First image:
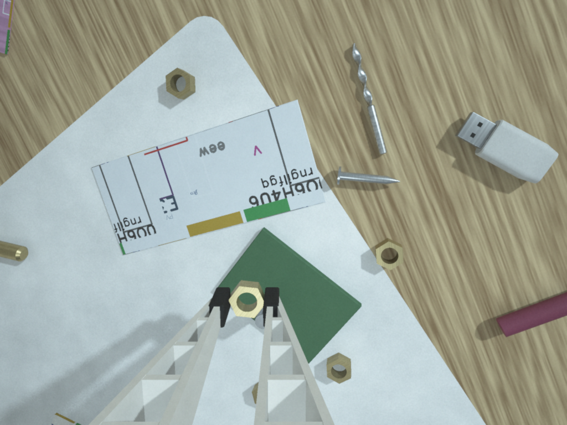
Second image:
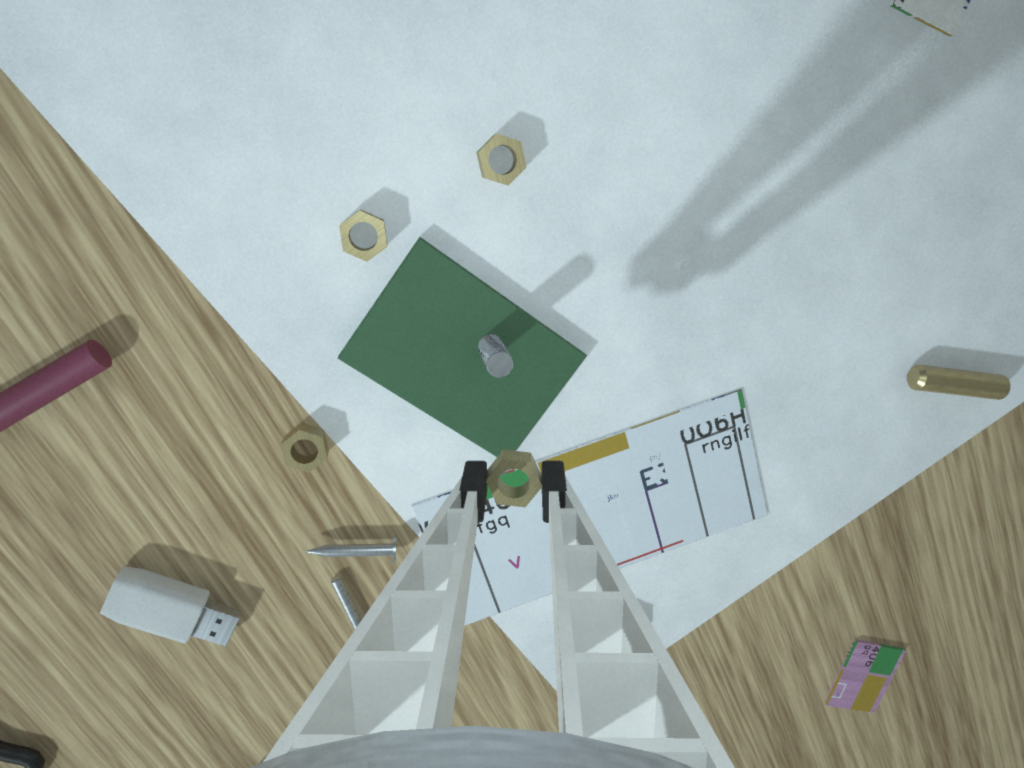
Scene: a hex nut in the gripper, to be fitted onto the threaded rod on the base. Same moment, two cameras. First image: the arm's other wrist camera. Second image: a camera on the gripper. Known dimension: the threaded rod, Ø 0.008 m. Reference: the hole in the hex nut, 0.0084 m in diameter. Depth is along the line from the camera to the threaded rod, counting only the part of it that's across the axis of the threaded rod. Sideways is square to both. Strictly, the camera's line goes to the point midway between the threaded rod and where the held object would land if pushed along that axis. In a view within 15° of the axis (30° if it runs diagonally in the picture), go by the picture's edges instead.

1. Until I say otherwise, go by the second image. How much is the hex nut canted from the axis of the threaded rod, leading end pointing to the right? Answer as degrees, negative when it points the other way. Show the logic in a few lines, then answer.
Leading end at (514, 472)
10 mm back along its center line: (513, 489)
If it were straight, that would be at (520, 488)
The difference has a component of 6.6 px to the left
At about 3.95 px/mm, that's 6.6 / 3.95 = 1.7 mm
Its back end leans asin(1.7 / 10) = 10° that way, so its leading end points to the right
=> +10
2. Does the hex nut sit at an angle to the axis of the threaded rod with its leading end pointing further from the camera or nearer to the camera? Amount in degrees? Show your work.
Leading end at (514, 472)
10 mm back along its center line: (513, 489)
If it were straight, that would be at (520, 488)
The difference has a component of 2.4 px nearer to the camera
At about 3.54 px/mm, that's 2.4 / 3.54 = 0.7 mm
Its back end leans asin(0.7 / 10) = 4° that way, so its leading end points further from the camera
=> Further, 4°
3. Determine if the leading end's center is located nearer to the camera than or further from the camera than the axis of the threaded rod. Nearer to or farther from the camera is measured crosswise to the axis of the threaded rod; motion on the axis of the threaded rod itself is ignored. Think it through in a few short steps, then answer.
The second image: leading end at (514, 472), threaded rod at (500, 364)
The first image: leading end at (248, 295), threaded rod at (262, 321)
Let g be the gap along the axis, d the offset away from the second image's camera, and s the offset to the right in the second image
s ≈ -8.4 mm
In the second image it looks 27.3 mm out along the axis: 0.3 g + 0.95 d + 0.06 s = 27.3
In the first image it looks -6.8 mm out along the axis: 0.5 g - 0.6 d + 0.63 s = -6.8
Solving: g = 23.3 mm, d = 21.9 mm
=> Further
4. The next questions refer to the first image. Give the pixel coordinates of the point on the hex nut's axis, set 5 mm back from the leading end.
(247, 300)
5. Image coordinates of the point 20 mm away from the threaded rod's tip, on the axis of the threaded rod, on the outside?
(251, 343)
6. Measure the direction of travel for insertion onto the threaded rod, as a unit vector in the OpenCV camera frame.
[0.18, -0.19, 0.96]
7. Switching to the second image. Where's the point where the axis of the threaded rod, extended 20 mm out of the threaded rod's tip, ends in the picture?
(510, 385)
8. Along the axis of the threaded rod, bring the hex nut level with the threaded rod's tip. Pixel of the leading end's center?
(502, 440)
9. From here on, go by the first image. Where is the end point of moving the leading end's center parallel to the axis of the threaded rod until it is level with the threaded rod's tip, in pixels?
(261, 276)
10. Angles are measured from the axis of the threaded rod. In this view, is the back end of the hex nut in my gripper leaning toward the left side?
No
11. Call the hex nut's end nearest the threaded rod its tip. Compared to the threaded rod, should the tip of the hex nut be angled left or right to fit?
Right.
